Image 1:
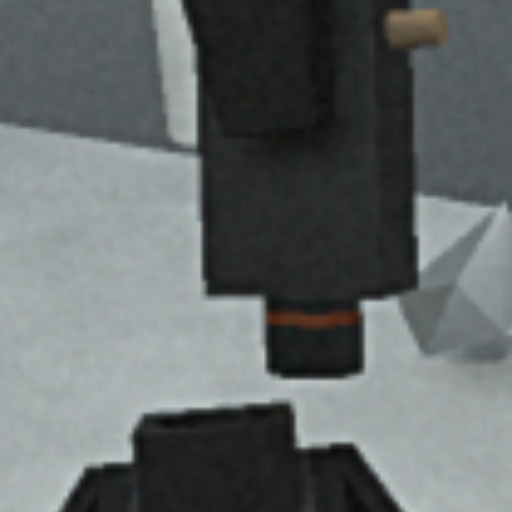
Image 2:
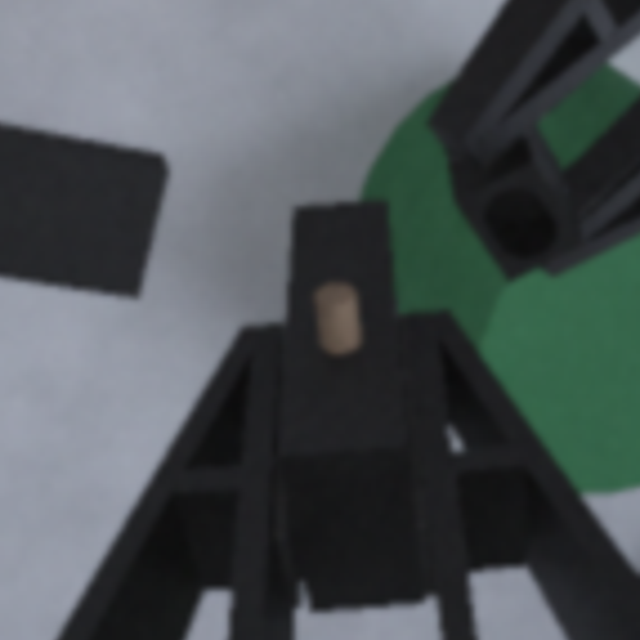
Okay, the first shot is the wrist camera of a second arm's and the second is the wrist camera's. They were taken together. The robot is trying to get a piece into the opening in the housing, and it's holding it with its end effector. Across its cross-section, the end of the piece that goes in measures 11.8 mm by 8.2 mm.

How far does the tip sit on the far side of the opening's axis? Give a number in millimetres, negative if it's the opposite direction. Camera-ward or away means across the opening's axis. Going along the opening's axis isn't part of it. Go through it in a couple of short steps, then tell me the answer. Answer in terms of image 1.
Image 1: tip at x=314, y=372, opening at x=215, y=417
Image 2: tip at x=348, y=239, opening at x=521, y=224
Let g be the gap along the axis, d the offset away from image 1's camera, and s the offset to the right in image 1
s ≈ 11.1 mm
In image 1 it looks 4.1 mm out along the axis: 0.98 g + 0.18 d - 0.01 s = 4.1
In image 2 it looks -23.1 mm across the axis (right is positive): -0.96 d - 0.29 s = -23.1
Solving: g = 0.5 mm, d = 20.7 mm
So: 20.7
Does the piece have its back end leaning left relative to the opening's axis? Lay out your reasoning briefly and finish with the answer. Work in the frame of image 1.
Tip at x=314, y=372
20 mm back along its center line: x=308, y=200
If it were straight, that would be at x=300, y=200
The difference has a component of 8.2 px right
At about 8.71 px/mm, that's 8.2 / 8.71 = 0.9 mm
Its back end leans asin(0.9 / 20) = 3° that way, so its tip points left
So: no
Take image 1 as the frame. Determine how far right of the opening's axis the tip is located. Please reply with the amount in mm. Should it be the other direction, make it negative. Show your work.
Tip at x=314, y=372, opening at x=215, y=417
Gap along the axis ≈ 0.5 mm
Pushed straight in, it lands at x=315, y=376
Its miss has a component of 103.0 px right
Scale that way ≈ 9.26 px/mm
Offset = 103.0 / 9.26 = 11.1 mm
So: 11.1
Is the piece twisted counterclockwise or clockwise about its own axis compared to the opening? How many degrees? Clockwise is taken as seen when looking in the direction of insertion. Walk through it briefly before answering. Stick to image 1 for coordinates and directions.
Across its tip, its midline runs from x=272, y=371 to x=359, y=374
Matched to the opening, that would run from x=267, y=374 to x=362, y=370
So it's rolled about 27° clockwise
So: clockwise, 27°
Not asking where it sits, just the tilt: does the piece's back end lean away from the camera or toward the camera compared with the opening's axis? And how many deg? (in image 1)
toward, 2°
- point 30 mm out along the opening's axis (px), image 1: x=188, y=116
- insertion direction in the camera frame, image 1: [0.08, 1.00, 0.05]
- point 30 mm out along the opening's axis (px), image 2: x=556, y=365
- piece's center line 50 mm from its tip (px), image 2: x=354, y=494
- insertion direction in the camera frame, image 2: [-0.12, -0.47, 0.88]
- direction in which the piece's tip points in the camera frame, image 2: [-0.12, -0.42, 0.90]
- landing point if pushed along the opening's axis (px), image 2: x=348, y=237
